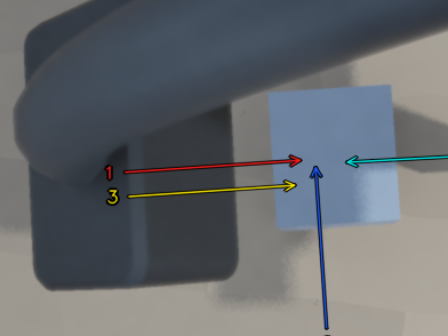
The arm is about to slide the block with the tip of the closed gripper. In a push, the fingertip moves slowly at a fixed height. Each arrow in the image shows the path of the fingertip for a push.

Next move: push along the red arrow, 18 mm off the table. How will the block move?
It slides along with almost no turn.
